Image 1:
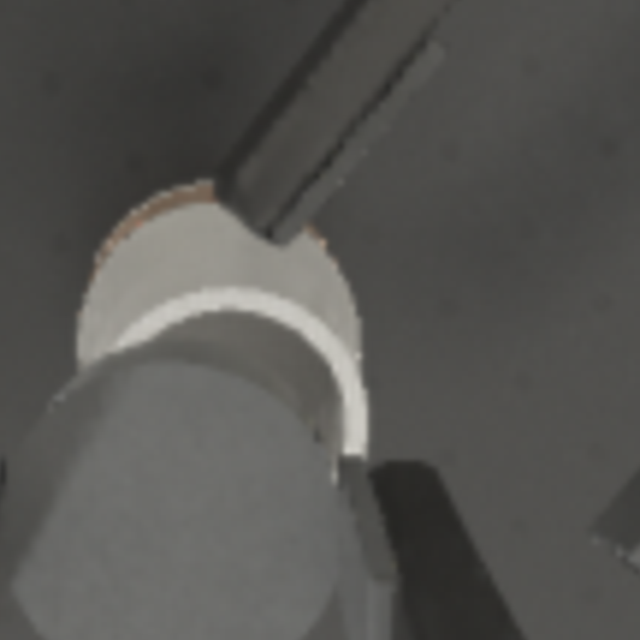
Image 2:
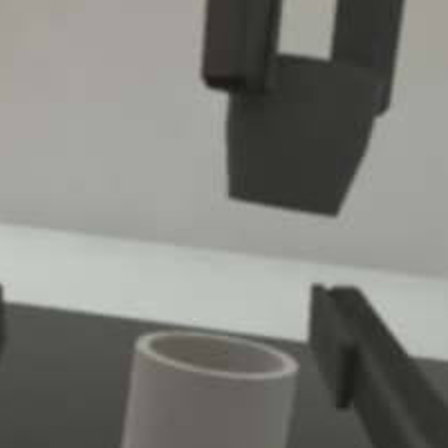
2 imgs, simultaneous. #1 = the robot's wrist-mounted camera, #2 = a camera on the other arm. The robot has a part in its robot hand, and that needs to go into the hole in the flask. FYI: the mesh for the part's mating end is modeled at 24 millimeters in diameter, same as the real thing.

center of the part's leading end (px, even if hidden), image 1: (184, 445)
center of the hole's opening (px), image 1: (228, 427)
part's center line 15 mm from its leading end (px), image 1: (176, 497)
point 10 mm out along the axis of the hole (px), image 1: (231, 454)
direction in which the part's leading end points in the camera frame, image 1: [0.05, -0.29, 0.96]
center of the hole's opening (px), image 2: (216, 353)
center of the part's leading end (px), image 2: (282, 207)
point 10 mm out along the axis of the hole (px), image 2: (224, 298)
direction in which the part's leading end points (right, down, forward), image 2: [-0.17, 0.98, 0.15]
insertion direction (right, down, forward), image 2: [-0.13, 0.98, 0.18]
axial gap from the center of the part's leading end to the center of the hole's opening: 27.0 mm
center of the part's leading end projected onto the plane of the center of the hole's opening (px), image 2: (257, 360)
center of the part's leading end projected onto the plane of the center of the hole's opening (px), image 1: (182, 373)
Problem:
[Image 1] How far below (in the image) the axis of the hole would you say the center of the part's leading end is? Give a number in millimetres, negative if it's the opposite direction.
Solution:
-5.7
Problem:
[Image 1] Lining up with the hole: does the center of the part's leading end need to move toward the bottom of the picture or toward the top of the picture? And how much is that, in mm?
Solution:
5.7 mm down
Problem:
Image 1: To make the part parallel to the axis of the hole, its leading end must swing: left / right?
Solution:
left
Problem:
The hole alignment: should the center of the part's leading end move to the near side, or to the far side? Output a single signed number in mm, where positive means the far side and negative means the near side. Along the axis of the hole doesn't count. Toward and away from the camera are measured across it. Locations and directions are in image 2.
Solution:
0.2
